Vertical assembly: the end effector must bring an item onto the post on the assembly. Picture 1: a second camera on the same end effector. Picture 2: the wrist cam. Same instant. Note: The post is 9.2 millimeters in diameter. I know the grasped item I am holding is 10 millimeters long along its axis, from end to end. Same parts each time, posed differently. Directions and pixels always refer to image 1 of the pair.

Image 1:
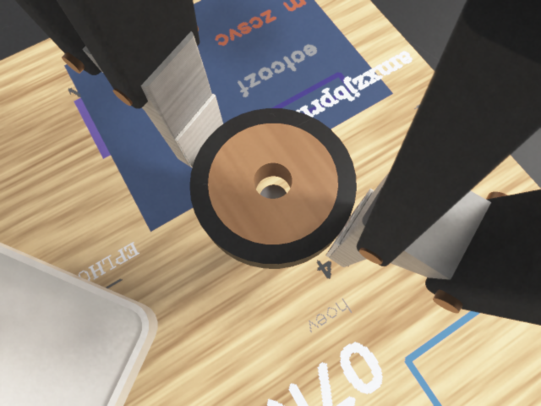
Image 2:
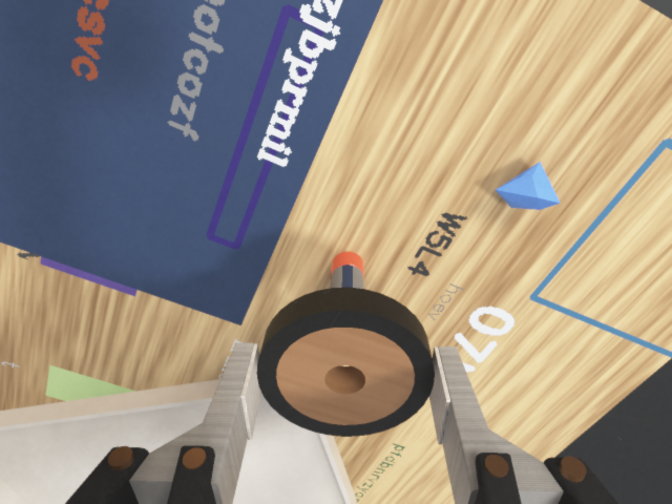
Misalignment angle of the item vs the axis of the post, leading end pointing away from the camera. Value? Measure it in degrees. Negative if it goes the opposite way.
0
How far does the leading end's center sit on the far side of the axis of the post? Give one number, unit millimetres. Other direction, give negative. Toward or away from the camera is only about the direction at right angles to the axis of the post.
0
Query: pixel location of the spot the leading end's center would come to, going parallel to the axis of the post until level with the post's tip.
(273, 196)

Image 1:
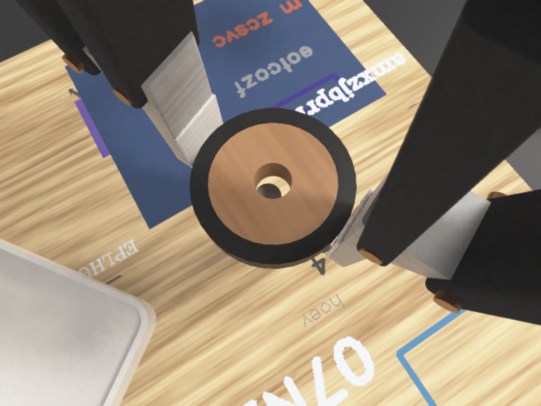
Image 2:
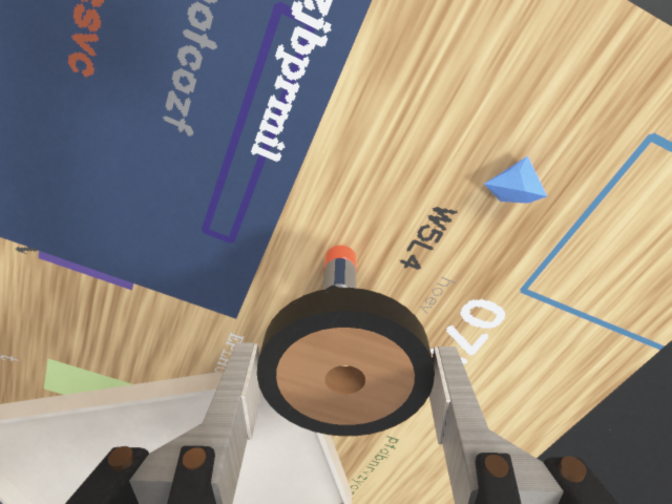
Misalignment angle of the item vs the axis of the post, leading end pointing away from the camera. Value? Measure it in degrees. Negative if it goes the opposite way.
0
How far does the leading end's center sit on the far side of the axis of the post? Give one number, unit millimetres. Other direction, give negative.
-2
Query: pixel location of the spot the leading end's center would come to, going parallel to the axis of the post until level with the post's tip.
(273, 200)
